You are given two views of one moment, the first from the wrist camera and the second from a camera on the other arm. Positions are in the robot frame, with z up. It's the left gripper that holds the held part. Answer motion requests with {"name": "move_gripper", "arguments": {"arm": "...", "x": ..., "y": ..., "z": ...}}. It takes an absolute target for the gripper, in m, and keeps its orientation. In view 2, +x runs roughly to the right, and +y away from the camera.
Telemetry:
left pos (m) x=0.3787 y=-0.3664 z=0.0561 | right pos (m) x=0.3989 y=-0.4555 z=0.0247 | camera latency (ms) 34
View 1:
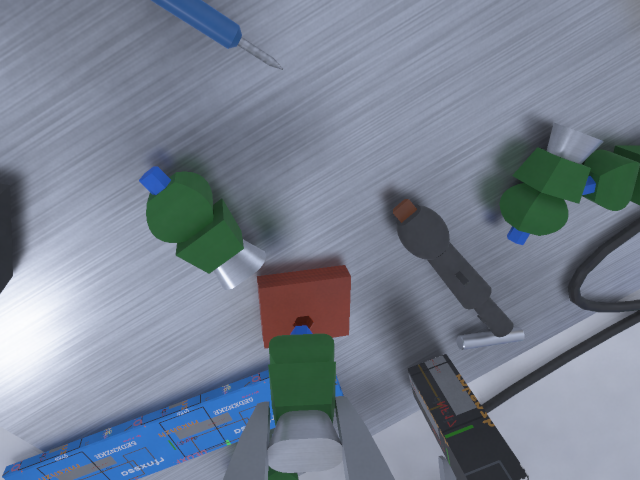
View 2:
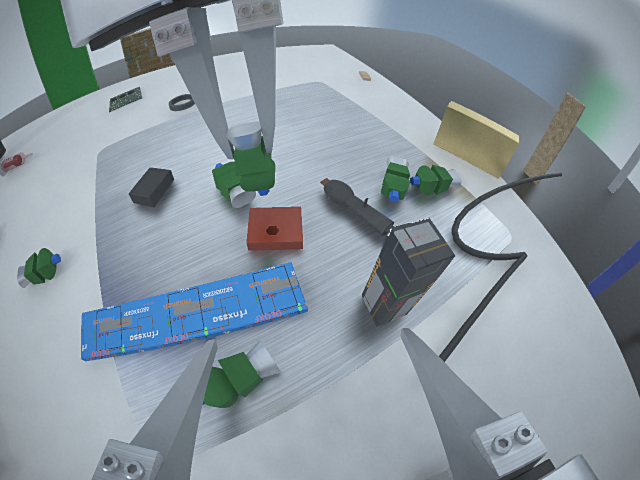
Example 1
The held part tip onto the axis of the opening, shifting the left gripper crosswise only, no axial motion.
{"name": "move_gripper", "arguments": {"arm": "left", "x": 0.3819, "y": -0.3799, "z": 0.0561}}
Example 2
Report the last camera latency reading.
34 ms
